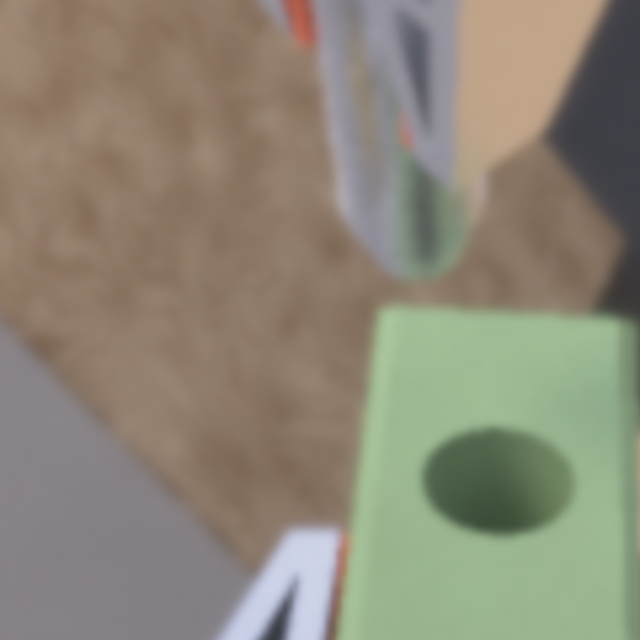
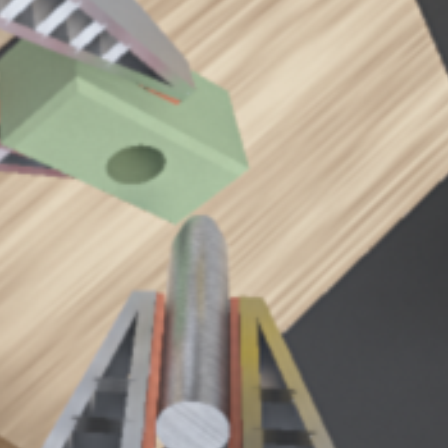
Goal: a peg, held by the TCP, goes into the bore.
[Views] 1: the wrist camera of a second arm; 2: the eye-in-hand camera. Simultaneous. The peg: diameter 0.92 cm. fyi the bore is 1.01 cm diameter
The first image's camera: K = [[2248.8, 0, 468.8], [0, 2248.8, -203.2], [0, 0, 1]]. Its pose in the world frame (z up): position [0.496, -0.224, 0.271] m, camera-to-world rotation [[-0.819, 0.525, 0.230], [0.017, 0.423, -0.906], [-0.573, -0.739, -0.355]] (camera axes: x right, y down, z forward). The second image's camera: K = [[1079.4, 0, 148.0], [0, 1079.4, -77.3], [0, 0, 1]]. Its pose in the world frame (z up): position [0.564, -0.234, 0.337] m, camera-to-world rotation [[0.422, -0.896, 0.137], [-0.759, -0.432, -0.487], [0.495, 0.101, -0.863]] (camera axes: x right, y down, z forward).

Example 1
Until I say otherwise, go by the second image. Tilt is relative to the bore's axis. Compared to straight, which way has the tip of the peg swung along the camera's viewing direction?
Away from the camera
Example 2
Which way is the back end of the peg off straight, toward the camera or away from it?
Toward the camera, by 18°.
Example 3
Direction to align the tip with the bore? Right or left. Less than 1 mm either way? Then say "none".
Left
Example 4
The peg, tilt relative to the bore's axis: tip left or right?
Right
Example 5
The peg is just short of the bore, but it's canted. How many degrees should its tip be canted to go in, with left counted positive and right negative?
+10°
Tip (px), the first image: [418, 243]
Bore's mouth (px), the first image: [498, 480]
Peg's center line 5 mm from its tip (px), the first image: [413, 198]
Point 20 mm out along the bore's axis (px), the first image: [510, 227]
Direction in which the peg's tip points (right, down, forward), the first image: [0.04, 0.71, 0.70]
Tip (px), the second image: [200, 229]
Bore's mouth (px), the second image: [136, 165]
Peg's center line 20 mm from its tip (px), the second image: [196, 321]
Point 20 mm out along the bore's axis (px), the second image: [153, 269]
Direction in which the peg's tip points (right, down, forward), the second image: [0.07, -0.38, 0.92]
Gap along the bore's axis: 14.2 mm
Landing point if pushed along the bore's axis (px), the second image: [185, 158]
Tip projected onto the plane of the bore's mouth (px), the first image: [413, 416]
